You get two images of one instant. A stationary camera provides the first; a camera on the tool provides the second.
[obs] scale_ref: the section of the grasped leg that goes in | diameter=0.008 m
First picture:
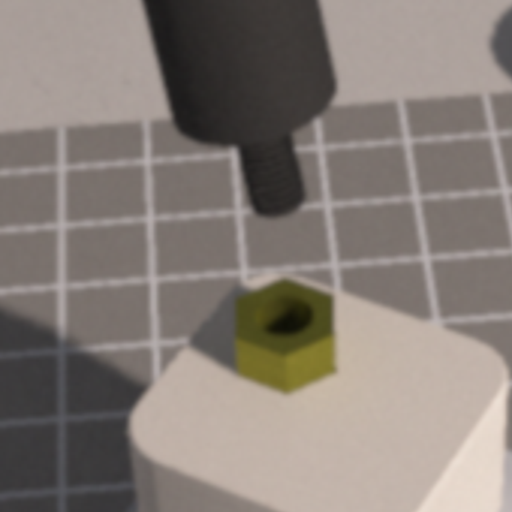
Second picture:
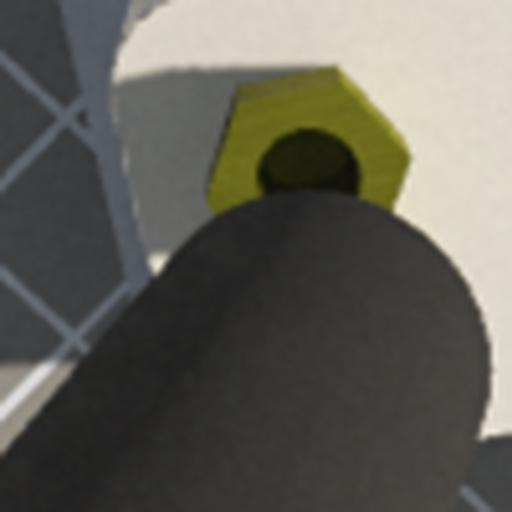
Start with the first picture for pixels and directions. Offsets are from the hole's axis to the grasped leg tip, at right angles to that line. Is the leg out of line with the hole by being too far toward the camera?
Yes
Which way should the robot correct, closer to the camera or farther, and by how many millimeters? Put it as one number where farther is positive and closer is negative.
+3.4 mm
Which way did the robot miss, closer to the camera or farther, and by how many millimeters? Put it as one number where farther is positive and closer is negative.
-3.4 mm
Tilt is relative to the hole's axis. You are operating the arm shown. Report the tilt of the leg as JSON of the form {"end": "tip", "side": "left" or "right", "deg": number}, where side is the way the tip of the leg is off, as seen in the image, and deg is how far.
{"end": "tip", "side": "right", "deg": 9}
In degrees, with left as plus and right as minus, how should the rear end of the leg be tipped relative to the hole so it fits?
-9°
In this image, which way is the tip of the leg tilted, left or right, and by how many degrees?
Right, 9 degrees
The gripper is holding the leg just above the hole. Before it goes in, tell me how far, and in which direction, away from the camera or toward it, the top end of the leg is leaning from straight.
8 degrees, away from the camera
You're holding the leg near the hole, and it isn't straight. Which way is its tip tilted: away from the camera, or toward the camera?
toward
